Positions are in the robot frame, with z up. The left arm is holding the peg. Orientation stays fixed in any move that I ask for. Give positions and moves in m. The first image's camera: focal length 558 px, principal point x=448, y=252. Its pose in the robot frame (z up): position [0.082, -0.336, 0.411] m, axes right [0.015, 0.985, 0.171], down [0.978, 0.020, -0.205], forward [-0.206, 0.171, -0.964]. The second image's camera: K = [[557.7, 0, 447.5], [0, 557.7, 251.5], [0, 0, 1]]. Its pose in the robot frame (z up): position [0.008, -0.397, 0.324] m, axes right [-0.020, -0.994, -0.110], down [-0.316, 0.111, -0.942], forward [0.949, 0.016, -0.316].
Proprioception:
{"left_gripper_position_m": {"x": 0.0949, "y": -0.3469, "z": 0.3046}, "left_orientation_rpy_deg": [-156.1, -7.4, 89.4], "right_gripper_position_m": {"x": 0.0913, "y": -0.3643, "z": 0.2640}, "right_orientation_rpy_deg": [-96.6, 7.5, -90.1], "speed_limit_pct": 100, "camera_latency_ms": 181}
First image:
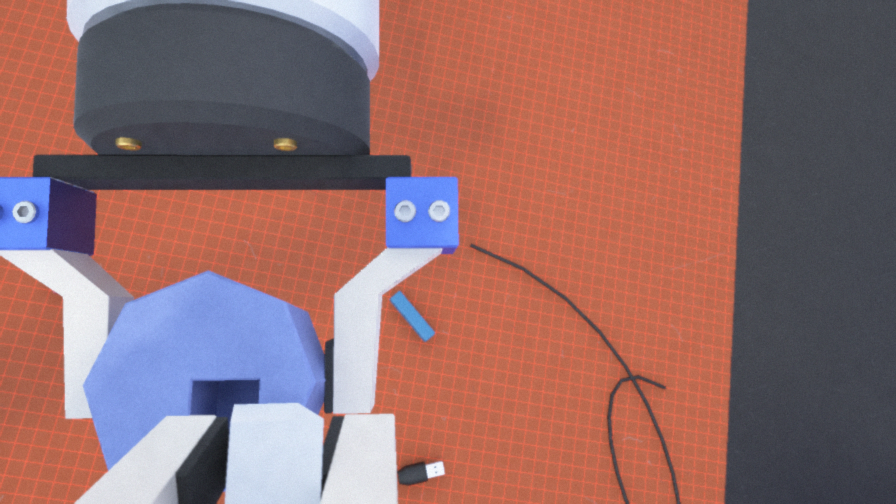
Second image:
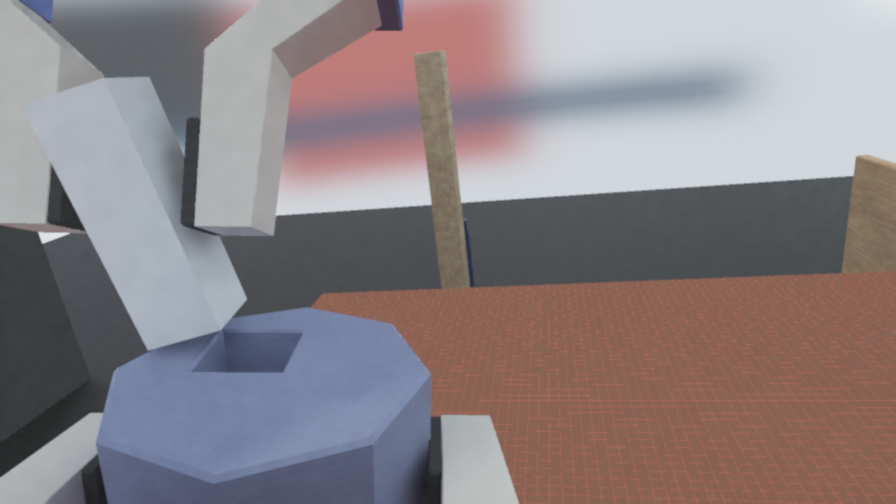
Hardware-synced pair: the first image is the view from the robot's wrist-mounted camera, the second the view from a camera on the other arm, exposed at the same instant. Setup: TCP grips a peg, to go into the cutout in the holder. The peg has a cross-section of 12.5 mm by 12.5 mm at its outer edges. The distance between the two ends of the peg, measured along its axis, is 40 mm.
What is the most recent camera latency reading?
181 ms
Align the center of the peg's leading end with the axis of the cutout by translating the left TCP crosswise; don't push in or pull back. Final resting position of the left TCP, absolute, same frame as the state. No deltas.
{"x": 0.0908, "y": -0.3563, "z": 0.3034}
